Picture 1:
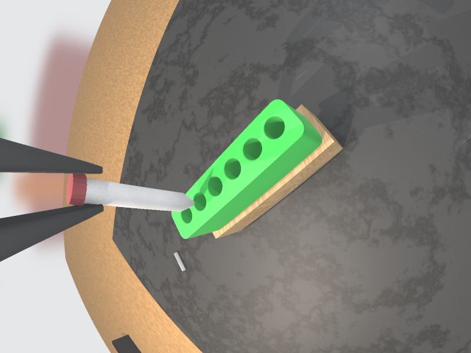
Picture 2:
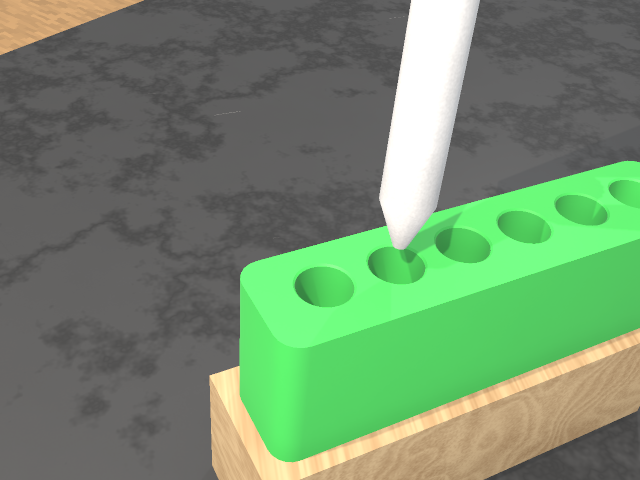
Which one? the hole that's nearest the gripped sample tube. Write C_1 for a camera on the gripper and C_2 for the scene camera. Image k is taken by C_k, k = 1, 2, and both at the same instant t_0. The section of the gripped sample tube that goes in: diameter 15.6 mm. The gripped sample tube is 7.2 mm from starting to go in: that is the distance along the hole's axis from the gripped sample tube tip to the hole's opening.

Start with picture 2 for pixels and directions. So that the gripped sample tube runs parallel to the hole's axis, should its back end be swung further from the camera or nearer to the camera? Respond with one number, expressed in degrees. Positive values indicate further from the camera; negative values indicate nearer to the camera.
-9

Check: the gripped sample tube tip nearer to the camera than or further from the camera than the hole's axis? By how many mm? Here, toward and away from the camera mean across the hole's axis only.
Nearer, 0.9 mm

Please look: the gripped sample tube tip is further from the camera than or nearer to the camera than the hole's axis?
Nearer
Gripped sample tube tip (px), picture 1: (193, 203)
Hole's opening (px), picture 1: (199, 201)
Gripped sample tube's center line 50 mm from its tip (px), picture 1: (143, 198)
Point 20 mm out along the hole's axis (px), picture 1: (182, 203)
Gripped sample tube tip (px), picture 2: (399, 245)
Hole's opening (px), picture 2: (396, 263)
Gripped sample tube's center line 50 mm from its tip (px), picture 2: (432, 71)
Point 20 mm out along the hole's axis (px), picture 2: (407, 207)
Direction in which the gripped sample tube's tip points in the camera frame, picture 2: [-0.10, 0.85, 0.52]
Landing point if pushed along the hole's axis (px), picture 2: (396, 265)
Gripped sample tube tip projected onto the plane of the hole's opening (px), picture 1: (199, 202)
